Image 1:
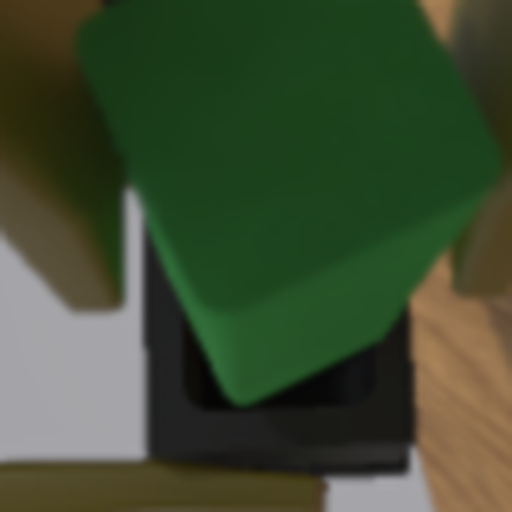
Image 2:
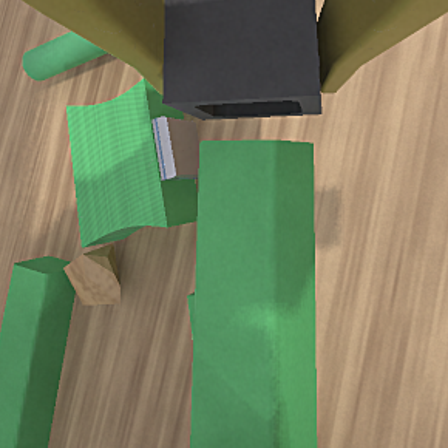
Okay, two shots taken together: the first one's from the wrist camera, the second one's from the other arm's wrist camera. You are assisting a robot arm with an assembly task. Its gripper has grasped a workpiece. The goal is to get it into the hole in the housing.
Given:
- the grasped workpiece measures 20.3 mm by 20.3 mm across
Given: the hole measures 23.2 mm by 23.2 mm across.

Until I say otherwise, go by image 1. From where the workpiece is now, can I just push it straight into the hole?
No. Tilt the workpiece's rear end 2° up in the image, pivoting on its tip. Roll it 24° clockwise, as seen from its rear end. Shift the workpiece 1.2 mm down in the image. Then push it straight in.
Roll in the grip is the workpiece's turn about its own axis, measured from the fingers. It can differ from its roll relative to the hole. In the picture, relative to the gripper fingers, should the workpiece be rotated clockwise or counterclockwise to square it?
It should be rotated clockwise.
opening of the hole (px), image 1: [277, 314]
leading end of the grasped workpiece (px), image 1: [275, 293]
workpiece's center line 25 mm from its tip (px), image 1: [277, 261]
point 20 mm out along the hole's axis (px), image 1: [274, 285]
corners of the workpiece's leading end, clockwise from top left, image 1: [158, 254], [315, 180], [392, 333], [235, 410]
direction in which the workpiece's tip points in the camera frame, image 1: [-0.05, 0.17, 0.98]
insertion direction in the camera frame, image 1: [-0.03, 0.21, 0.98]
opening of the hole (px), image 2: [252, 109]
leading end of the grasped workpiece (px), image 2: [258, 142]
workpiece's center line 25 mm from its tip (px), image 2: [257, 255]
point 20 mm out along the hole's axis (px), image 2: [254, 196]
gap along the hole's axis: 7.6 mm
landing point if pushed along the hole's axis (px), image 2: [257, 109]
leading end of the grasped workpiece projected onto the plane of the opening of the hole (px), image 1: [276, 304]
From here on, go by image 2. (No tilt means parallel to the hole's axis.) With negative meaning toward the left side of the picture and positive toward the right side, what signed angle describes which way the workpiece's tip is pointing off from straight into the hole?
+2°
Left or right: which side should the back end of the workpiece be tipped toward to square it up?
Right
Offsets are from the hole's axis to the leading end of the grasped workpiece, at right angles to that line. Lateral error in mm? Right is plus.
1.2 mm
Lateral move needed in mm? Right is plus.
-1.2 mm
